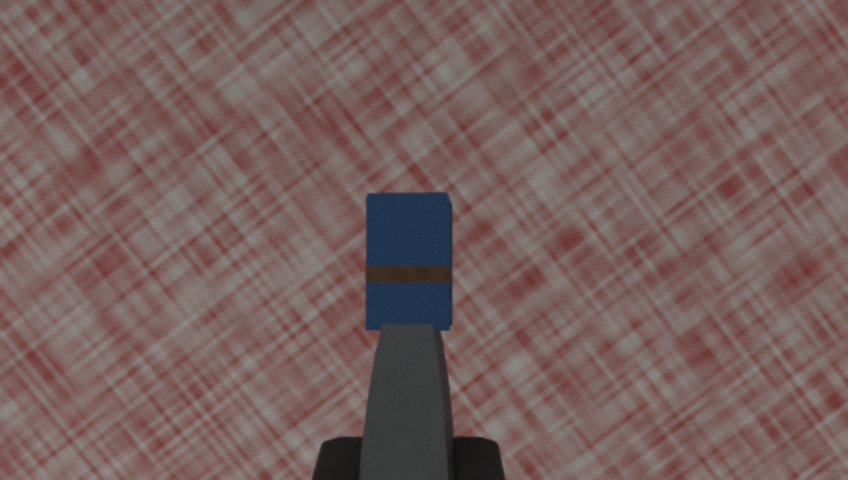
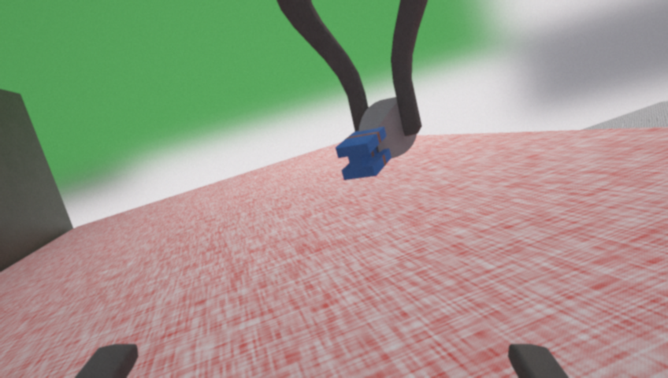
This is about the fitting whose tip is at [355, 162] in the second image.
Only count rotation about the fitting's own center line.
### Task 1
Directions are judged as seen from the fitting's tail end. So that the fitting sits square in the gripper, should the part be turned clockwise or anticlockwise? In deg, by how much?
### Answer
clockwise, 5°

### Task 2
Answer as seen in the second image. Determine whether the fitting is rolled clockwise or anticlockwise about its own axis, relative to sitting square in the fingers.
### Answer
clockwise

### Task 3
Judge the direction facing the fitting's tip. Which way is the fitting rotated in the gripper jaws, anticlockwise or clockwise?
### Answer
clockwise

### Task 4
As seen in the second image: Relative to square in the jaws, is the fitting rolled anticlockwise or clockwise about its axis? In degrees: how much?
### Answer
clockwise, 5°
